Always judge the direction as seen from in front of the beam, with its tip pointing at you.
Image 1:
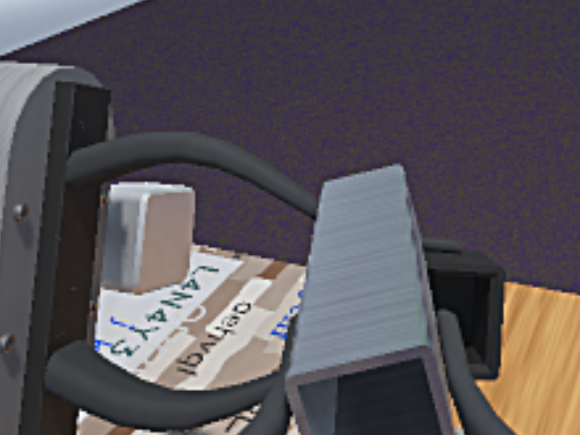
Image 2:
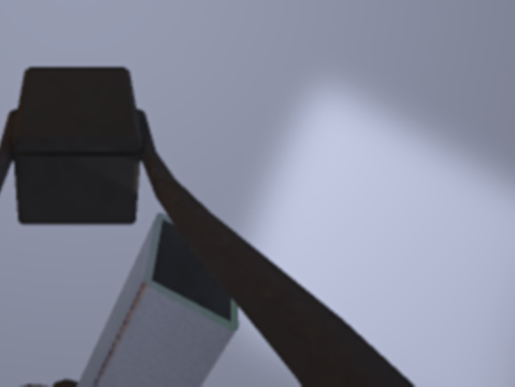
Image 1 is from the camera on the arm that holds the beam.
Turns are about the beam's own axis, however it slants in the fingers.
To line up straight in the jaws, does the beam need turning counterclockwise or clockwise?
Counterclockwise

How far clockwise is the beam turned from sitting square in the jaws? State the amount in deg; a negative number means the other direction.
13
